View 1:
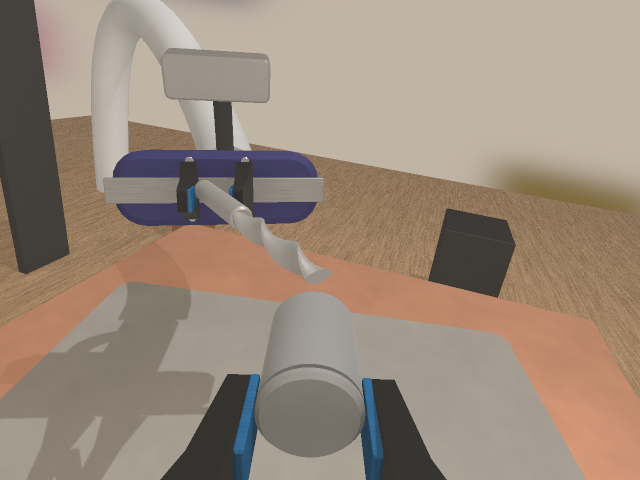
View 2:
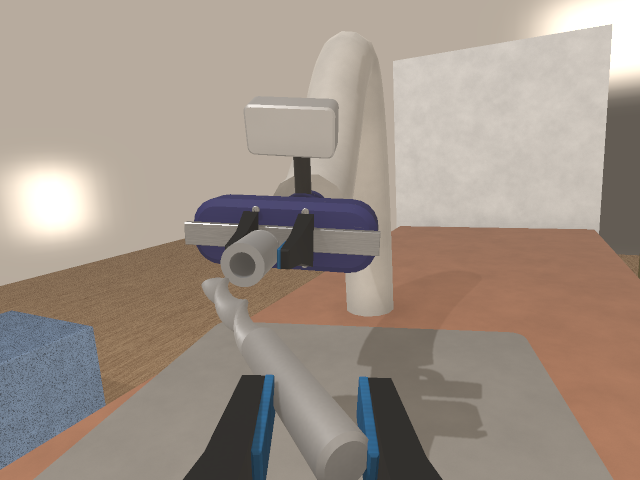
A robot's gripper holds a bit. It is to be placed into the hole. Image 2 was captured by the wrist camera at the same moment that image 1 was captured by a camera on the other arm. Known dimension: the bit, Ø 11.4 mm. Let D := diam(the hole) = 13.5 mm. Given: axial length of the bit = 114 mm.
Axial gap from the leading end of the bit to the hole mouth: 2.99 cm
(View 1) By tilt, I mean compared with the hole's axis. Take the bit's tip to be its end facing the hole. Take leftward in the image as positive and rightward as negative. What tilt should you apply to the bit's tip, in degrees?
35°
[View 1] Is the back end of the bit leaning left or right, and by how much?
Left, 35°
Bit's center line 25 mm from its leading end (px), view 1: (283, 249)
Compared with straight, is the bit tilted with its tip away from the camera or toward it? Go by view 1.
It's tilted with its tip away from the camera.
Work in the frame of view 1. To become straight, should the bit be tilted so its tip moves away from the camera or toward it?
It should be tilted so its tip moves toward the camera.
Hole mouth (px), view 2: (242, 265)
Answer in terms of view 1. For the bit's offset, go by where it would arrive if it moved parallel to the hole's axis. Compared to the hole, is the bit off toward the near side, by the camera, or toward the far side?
Toward the near side, 0.7 mm.
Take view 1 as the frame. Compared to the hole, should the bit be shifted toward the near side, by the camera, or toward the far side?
Toward the far side, 0.7 mm.
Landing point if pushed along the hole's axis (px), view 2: (239, 263)
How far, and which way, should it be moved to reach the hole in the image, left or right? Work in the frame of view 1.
1.5 mm left
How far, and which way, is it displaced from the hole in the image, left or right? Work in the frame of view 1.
1.5 mm right
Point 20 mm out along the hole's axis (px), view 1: (314, 292)
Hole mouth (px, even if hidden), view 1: (312, 327)
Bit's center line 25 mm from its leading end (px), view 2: (228, 302)
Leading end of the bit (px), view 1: (319, 276)
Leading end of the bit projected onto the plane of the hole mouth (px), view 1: (318, 325)
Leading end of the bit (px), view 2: (215, 283)
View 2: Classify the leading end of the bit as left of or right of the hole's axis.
Left
